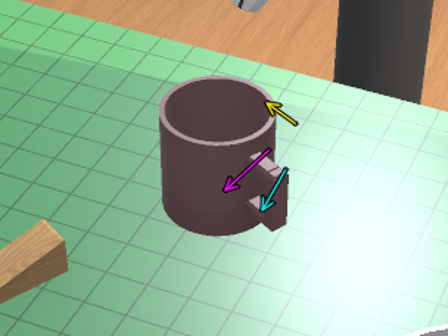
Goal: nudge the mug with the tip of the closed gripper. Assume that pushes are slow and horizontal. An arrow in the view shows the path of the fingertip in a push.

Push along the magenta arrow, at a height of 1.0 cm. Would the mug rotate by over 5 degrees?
No.
